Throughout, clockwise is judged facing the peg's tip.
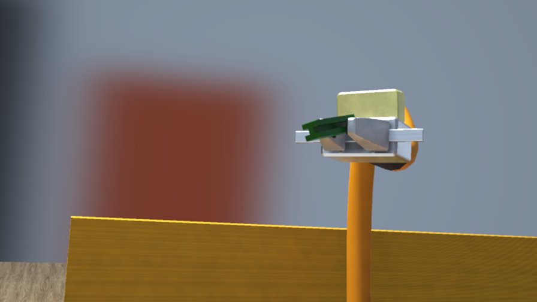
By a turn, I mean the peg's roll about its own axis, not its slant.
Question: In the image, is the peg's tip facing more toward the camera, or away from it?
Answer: Toward

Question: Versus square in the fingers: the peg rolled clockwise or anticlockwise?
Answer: Anticlockwise
